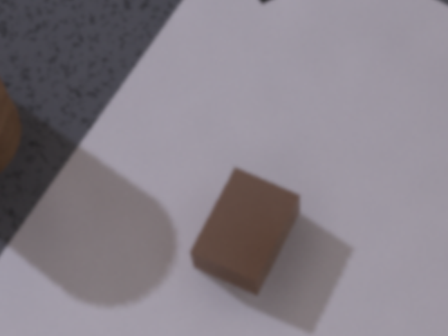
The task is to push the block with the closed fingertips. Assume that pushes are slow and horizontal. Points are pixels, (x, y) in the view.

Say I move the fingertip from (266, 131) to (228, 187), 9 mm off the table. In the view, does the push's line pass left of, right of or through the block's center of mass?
Left of it

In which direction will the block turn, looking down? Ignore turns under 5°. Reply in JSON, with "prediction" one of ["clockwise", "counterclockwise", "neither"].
{"prediction": "counterclockwise"}
